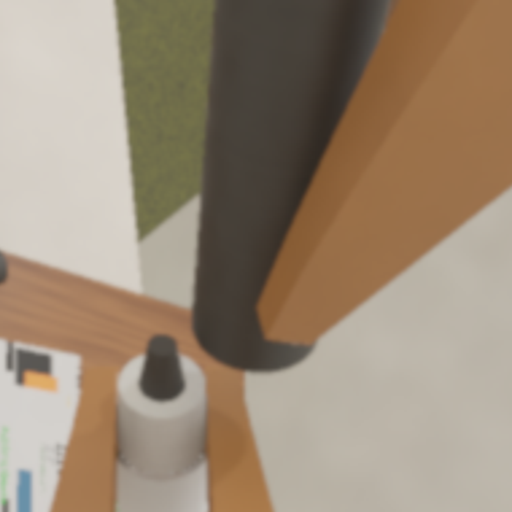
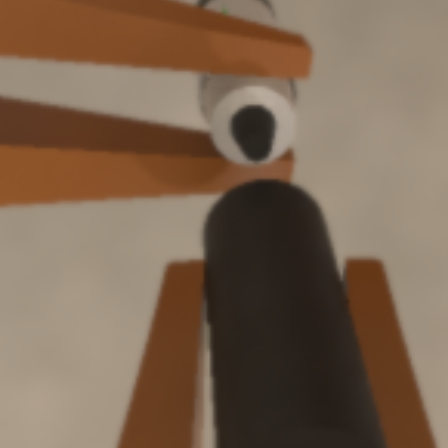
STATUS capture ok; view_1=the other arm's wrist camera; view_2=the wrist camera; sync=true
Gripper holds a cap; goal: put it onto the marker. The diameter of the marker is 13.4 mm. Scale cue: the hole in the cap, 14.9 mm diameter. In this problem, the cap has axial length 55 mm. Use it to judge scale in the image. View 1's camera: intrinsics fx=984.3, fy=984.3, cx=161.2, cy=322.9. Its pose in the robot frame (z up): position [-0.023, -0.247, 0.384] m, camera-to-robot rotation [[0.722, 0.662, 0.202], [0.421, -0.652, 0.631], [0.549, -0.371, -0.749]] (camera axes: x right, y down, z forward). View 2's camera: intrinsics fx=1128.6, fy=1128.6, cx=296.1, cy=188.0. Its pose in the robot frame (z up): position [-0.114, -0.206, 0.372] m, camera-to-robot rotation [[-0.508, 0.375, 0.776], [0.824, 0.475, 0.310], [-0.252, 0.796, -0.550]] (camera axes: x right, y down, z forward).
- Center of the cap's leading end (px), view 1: (254, 326)
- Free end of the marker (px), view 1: (162, 344)
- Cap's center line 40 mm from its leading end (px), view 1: (291, 65)
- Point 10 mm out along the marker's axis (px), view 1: (162, 290)
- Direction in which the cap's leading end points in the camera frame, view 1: [-0.03, 0.70, 0.72]
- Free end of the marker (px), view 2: (257, 148)
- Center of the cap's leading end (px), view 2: (264, 234)
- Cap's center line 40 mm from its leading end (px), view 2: (293, 408)
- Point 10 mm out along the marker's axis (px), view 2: (262, 177)
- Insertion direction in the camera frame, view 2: [-0.10, -0.41, 0.91]
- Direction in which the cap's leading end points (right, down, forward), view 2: [-0.10, -0.43, 0.89]
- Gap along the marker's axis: 0.0006 m
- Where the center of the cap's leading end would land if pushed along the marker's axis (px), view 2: (264, 232)
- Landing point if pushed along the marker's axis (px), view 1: (254, 329)
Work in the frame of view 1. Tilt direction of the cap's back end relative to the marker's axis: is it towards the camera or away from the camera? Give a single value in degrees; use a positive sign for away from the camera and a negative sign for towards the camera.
0.3
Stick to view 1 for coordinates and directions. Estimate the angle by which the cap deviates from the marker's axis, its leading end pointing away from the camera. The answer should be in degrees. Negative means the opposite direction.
-0.3
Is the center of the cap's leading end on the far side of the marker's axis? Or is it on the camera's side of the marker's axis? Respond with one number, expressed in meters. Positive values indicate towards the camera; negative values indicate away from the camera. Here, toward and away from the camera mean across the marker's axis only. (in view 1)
-0.0038
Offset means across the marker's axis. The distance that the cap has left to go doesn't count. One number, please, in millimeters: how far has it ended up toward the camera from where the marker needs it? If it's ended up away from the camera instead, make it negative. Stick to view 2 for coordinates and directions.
-12.8 mm
